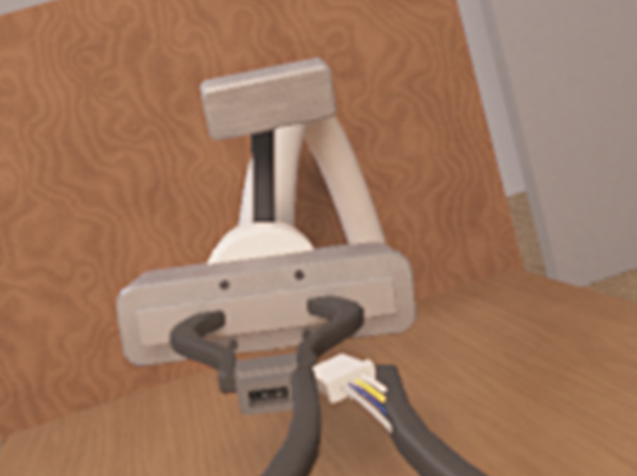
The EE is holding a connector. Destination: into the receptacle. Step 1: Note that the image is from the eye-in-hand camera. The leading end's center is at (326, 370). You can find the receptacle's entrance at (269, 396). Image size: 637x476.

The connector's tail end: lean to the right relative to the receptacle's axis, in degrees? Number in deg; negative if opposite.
21
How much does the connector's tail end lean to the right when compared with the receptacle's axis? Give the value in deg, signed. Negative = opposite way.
21
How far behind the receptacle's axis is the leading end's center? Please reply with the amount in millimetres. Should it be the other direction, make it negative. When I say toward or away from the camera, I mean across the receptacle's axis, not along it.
-10.4
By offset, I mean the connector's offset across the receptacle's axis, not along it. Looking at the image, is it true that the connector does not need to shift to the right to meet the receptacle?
Yes
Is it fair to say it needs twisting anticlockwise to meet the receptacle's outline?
No
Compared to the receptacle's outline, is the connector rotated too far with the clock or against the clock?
against
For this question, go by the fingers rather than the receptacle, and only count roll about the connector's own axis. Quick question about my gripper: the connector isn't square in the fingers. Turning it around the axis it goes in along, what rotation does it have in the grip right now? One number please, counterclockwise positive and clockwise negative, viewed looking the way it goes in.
16°
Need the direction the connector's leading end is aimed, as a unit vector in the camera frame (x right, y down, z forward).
[-0.33, -0.03, 0.94]
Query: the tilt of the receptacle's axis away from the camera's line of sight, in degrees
17
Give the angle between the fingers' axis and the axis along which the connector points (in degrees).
27
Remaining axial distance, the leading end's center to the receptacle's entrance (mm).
20.4 mm
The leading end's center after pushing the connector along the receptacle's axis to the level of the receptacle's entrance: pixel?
(320, 351)
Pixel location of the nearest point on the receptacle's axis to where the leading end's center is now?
(269, 420)
